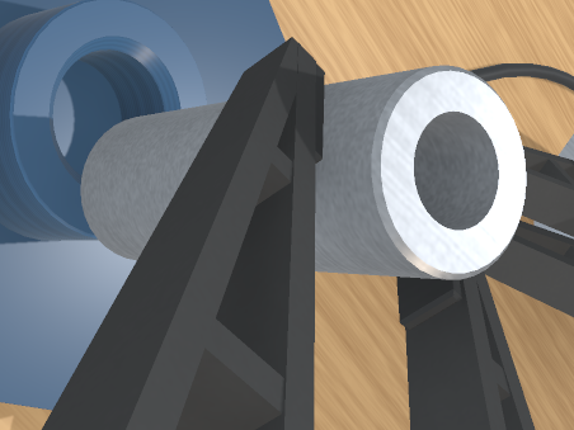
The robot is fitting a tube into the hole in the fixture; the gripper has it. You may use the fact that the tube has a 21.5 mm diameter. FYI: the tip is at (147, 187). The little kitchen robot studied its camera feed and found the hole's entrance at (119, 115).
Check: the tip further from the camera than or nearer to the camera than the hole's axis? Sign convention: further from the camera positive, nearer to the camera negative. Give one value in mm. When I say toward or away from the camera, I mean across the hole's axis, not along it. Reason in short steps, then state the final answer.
Tip at (147, 187), hole at (119, 115)
Gap along the axis ≈ 10.3 mm
Pushed straight in, it lands at (106, 190)
Its miss has a component of 17.9 px nearer to the camera
Scale that way ≈ 5.16 px/mm
Offset = 17.9 / 5.16 = 3.5 mm
=> -3.5
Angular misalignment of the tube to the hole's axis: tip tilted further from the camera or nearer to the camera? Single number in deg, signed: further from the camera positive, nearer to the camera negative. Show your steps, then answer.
If it were straight, the tube would be seen about 38° from end-on
It's seen about 27° from end-on
Its rear end leans 38 - 27 = 11° nearer to the camera, so its tip points further from the camera
=> 11
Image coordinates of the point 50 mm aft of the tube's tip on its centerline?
(352, 176)
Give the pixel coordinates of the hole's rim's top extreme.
(114, 48)
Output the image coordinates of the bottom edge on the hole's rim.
(124, 184)
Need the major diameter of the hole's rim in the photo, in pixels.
137 px
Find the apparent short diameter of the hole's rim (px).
111 px
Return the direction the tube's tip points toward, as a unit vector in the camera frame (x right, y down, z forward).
[-0.61, 0.17, 0.77]
